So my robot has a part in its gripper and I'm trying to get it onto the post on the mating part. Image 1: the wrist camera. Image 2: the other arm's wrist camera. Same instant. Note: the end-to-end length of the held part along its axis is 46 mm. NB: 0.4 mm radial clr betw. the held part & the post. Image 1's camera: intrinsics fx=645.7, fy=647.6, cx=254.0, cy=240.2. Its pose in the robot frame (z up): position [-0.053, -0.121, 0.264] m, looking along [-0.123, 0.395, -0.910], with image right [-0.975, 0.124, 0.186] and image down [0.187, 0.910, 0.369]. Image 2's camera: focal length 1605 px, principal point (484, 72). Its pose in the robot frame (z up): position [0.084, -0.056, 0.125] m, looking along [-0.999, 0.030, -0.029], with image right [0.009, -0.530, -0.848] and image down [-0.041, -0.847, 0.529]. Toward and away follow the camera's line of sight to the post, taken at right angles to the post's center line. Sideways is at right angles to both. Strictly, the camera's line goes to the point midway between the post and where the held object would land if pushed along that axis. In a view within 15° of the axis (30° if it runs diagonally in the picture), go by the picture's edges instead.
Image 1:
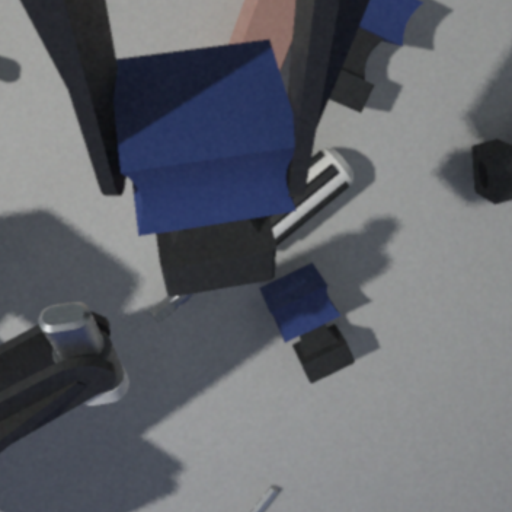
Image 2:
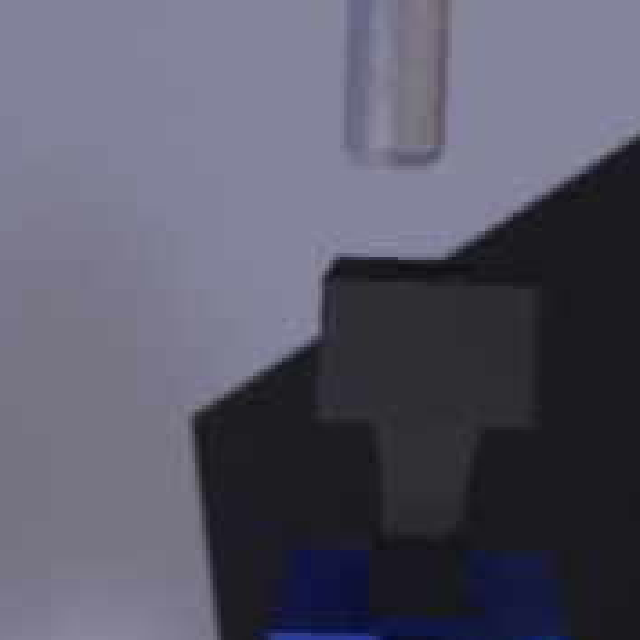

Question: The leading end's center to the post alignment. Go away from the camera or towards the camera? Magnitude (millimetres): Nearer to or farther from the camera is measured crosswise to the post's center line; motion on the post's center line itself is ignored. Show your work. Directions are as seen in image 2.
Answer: Image 2: leading end at (432, 268), post at (391, 166)
Image 1: leading end at (215, 252), post at (63, 314)
Let g be the gap along the axis, d the offset away from image 2's camera, and s the offset to the right in image 2
s ≈ 3.6 mm
In image 2 it looks 9.1 mm out along the axis: 1.0 g - 0.02 d = 9.1
In image 1 it looks 34.2 mm across the axis (right is positive): 0.93 d + 0.38 s = 34.2
Solving: g = 9.8 mm, d = 35.3 mm
So: 35.3 mm towards

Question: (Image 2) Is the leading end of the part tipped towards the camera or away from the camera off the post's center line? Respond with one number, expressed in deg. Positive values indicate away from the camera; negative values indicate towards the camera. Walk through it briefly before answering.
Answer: Leading end at (432, 268)
30 mm back along its center line: (418, 602)
If it were straight, that would be at (418, 602)
The difference has a component of 0.0 px towards the camera
At about 3.23 px/mm, that's 0.0 / 3.23 = 0.0 mm
Its rear end leans asin(0.0 / 30) = 0° that way
So: 0

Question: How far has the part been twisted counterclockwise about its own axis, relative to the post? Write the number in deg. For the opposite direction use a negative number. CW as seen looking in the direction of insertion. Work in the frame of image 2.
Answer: 1

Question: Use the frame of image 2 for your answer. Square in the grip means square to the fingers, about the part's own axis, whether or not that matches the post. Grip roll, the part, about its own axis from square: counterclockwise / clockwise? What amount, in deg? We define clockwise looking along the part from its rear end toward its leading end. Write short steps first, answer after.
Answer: Across its leading end, its midline runs from (328, 264) to (535, 272)
Square in the fingers, that would run from (329, 266) to (532, 270)
So it's rolled about 10° counterclockwise
So: 10 degrees counterclockwise
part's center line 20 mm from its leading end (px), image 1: (210, 197)
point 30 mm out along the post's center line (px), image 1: (22, 241)
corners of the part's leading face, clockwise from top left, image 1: (157, 225), (258, 209), (276, 280), (167, 298)
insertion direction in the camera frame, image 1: [0.00, 0.54, 0.84]
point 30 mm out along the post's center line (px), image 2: (372, 607)
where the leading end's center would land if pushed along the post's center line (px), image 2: (436, 160)
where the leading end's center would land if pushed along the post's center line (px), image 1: (217, 274)
